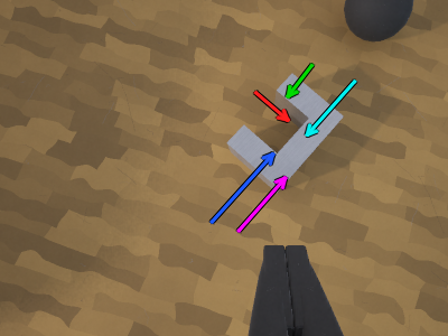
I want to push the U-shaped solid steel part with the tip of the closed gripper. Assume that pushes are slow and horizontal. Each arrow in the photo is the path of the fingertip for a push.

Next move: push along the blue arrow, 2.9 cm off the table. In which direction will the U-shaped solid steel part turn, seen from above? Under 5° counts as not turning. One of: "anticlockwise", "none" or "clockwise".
none
